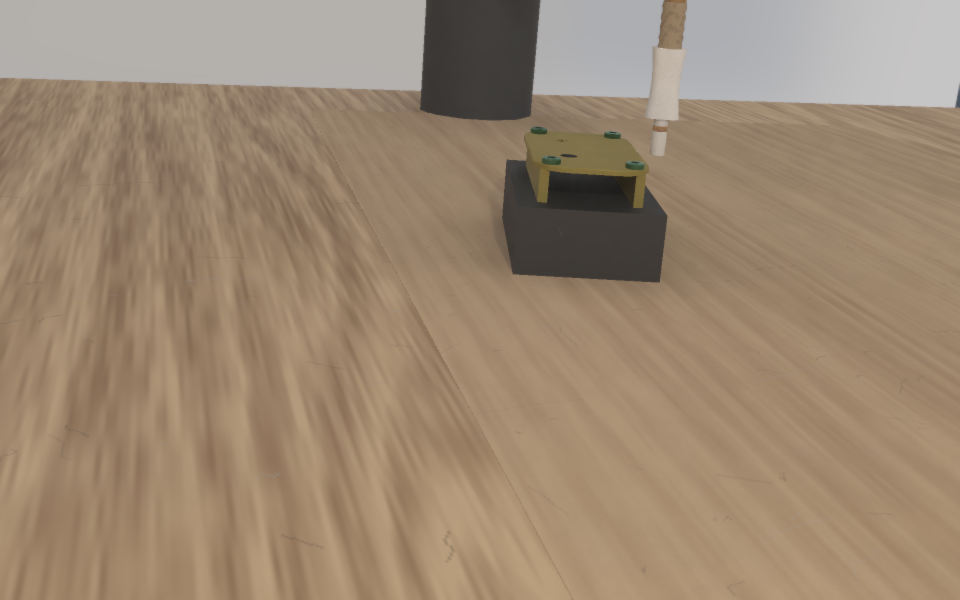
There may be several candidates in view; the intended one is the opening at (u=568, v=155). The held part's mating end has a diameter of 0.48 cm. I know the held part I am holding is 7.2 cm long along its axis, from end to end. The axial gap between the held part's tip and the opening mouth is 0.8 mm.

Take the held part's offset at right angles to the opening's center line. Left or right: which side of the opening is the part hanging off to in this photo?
right
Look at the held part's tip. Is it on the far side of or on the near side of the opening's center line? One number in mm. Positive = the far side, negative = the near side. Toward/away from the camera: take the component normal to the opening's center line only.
11.6
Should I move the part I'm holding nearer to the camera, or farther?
I should move it nearer.
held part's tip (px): [656, 154]
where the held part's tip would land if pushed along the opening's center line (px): [656, 157]
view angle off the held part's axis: 80°
